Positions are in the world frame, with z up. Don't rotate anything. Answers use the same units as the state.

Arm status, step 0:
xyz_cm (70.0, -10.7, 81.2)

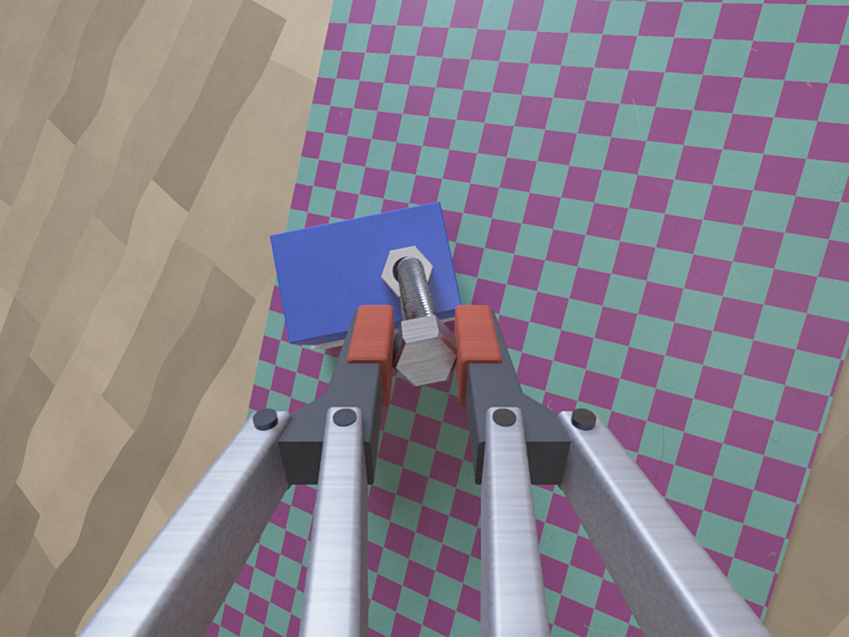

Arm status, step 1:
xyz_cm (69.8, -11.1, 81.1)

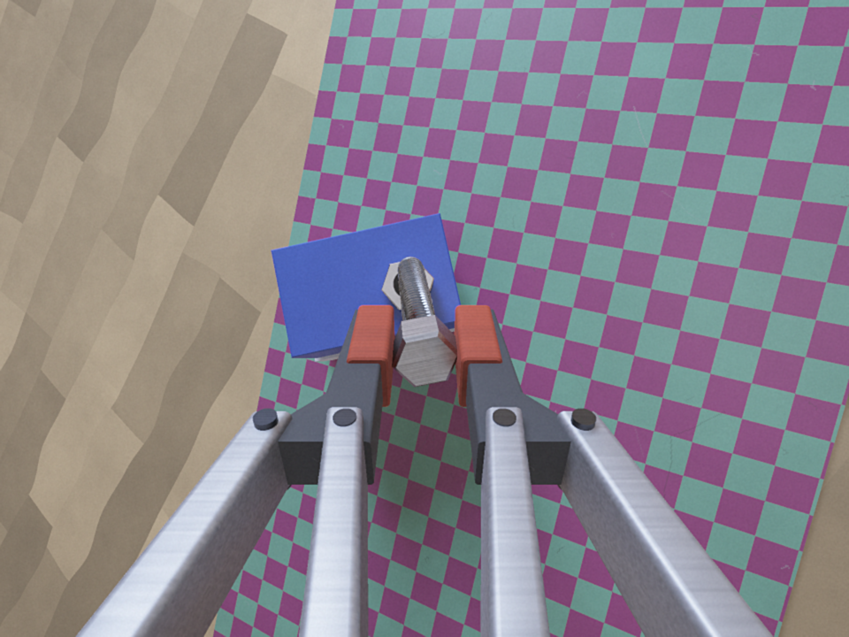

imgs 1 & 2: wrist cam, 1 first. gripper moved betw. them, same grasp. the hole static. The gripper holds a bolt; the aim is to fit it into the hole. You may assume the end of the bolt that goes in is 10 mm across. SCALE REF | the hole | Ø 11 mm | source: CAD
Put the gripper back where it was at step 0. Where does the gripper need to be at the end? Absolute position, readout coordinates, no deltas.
(70.0, -10.7, 81.2)

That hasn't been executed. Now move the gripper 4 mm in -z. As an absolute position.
(69.8, -11.1, 80.7)
